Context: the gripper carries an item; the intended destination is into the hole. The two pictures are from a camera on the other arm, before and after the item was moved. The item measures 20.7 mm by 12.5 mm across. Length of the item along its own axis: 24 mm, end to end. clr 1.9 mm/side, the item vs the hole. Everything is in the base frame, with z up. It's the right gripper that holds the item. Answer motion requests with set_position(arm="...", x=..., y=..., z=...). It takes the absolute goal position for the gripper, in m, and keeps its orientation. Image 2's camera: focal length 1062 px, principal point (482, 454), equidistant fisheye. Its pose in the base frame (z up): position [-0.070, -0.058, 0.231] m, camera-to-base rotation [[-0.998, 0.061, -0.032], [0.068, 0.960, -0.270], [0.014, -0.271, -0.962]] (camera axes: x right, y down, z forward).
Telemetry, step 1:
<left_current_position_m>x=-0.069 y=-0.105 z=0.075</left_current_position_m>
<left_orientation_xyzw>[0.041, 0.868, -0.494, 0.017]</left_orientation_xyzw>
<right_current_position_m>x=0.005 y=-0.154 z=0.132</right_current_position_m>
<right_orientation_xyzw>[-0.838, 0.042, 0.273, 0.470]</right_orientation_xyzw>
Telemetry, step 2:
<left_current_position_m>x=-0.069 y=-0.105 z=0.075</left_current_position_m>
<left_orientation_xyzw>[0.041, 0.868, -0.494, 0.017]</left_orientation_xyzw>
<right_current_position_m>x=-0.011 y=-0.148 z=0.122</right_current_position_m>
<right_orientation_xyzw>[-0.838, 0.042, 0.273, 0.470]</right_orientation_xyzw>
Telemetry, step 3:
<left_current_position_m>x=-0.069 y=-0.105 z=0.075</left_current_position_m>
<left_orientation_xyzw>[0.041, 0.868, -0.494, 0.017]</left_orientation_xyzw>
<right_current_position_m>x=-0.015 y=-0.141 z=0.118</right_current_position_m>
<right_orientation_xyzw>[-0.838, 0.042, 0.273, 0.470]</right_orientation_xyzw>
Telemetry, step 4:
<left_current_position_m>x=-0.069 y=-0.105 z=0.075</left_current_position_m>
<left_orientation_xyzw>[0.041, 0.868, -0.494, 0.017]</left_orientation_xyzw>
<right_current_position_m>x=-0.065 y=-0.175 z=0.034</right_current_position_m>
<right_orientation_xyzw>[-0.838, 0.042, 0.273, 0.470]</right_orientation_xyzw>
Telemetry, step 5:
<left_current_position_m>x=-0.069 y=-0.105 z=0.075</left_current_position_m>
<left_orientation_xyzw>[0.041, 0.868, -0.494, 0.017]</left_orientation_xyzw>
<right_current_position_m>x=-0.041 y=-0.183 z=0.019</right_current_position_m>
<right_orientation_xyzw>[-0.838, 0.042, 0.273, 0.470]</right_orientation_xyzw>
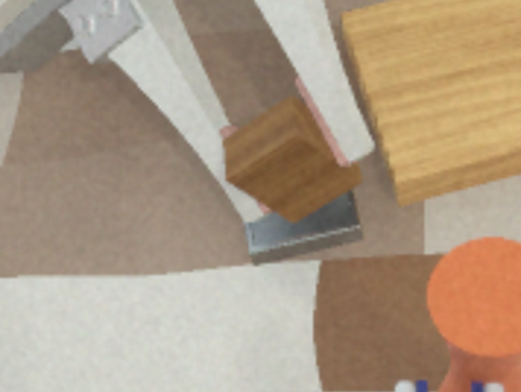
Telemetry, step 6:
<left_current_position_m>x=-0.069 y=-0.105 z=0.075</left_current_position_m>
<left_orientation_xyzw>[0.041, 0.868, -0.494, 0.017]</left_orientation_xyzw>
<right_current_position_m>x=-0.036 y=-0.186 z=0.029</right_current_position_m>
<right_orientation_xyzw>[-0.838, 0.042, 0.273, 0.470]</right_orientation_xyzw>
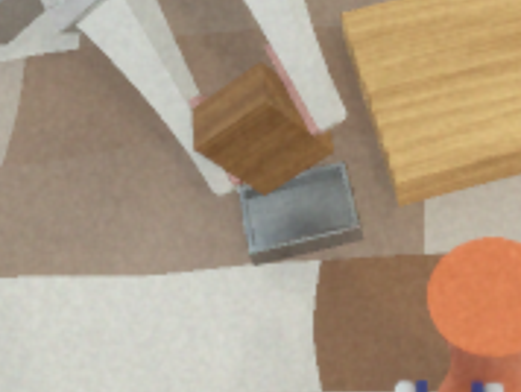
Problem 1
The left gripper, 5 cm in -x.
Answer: set_position(arm="left", x=-0.119, y=-0.105, z=0.075)

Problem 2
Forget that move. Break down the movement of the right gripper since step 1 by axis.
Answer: x=-0.041 y=-0.032 z=-0.103
